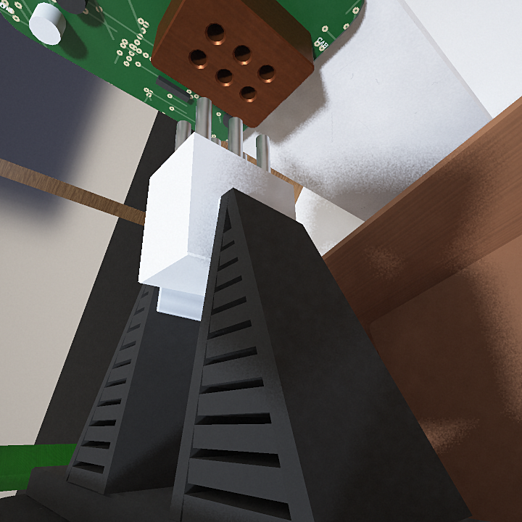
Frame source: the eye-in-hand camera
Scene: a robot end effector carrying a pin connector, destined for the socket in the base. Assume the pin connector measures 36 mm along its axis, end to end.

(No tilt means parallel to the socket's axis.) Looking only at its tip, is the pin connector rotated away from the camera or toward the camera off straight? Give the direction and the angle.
Toward the camera, 3°
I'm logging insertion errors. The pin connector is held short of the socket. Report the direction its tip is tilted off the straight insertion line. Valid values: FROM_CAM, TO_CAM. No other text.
TO_CAM
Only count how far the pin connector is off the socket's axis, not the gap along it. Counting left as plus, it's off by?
1 mm
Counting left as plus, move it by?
-1 mm
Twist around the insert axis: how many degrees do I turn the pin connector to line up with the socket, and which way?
2°, counterclockwise
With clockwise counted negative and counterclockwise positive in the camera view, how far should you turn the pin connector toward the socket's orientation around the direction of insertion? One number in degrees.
+2°
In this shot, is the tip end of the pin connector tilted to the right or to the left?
It's tilted to the left.
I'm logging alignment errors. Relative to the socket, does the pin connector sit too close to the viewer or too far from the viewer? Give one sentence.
It sits too close to the viewer.
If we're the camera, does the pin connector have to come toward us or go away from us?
away from us
